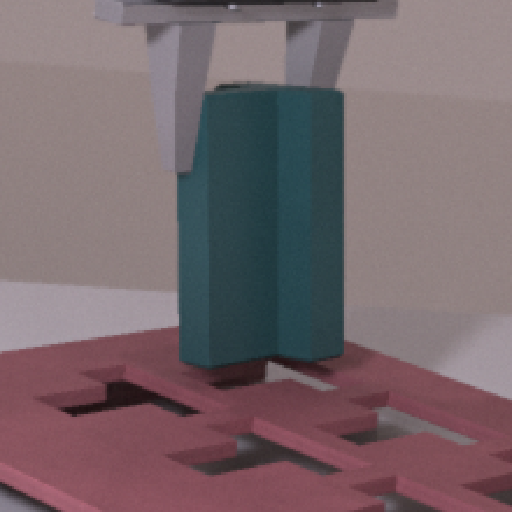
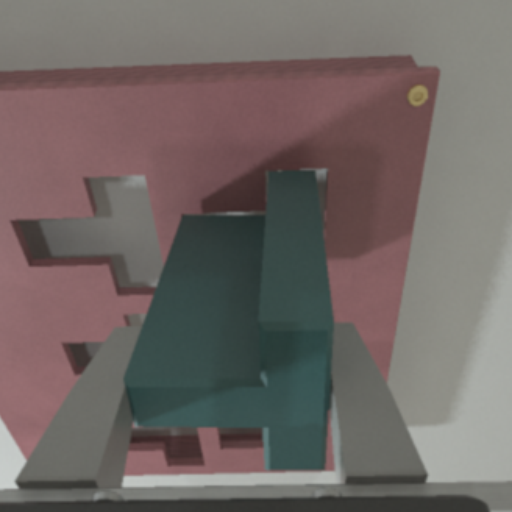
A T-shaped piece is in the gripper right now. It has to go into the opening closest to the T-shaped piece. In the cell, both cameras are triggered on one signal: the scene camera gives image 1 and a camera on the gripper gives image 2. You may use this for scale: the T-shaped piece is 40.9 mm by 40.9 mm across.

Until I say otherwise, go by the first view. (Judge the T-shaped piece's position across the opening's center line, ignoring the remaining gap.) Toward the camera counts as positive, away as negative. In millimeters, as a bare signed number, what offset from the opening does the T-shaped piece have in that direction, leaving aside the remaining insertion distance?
-1.6
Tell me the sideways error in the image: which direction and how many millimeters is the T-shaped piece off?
Left, 3.9 mm
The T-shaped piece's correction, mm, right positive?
3.9 mm
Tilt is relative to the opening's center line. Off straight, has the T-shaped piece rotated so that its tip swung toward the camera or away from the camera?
Toward the camera
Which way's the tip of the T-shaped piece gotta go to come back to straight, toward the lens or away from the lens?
Away
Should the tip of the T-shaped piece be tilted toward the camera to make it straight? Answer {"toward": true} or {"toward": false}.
{"toward": false}
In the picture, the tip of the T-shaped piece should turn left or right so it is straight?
left
